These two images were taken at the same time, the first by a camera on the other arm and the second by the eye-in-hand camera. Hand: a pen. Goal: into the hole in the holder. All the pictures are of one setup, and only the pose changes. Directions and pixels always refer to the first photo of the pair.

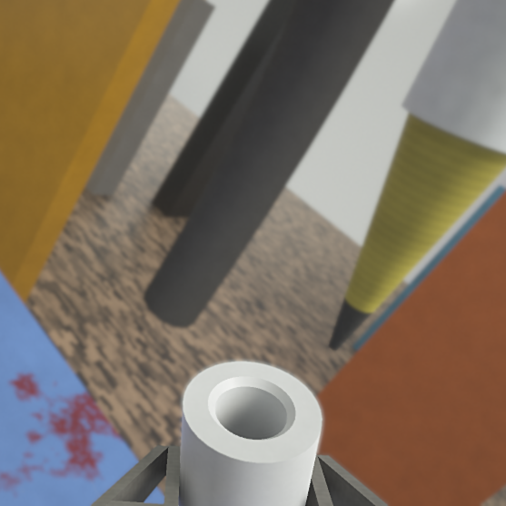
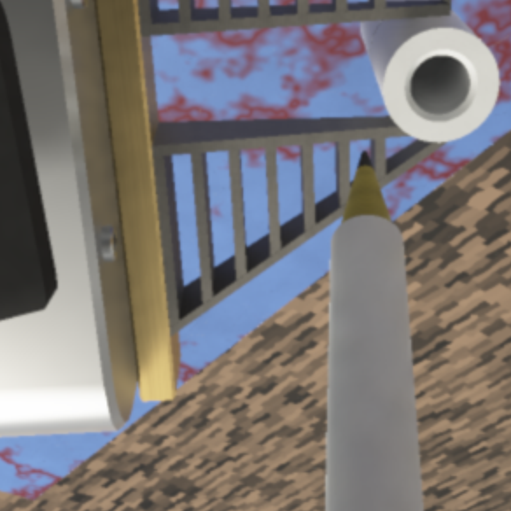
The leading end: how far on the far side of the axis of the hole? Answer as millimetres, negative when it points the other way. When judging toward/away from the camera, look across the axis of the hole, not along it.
-10.6

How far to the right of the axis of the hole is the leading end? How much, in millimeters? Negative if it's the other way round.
+6.6

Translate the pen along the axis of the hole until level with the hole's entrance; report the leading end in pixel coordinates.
(301,498)

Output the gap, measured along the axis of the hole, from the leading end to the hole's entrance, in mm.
17.9

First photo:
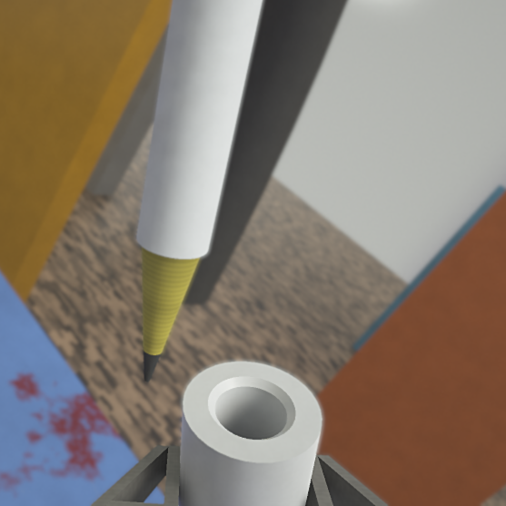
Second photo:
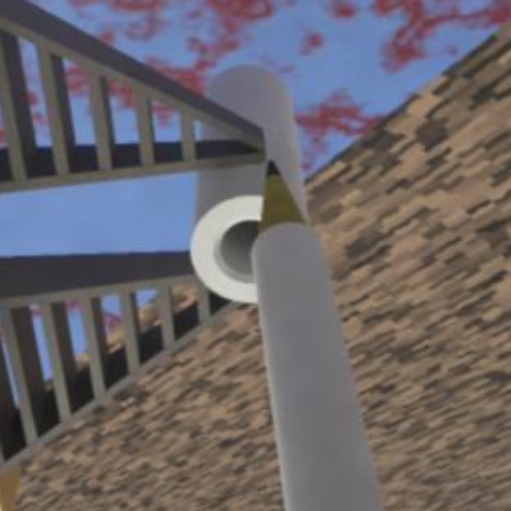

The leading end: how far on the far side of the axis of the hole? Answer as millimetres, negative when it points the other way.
+2.7

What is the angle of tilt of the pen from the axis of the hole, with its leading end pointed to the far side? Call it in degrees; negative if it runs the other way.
-4

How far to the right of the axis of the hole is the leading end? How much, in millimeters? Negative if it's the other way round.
-12.7

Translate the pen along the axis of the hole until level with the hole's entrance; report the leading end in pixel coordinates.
(146,381)

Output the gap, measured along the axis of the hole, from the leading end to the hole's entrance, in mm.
0.2
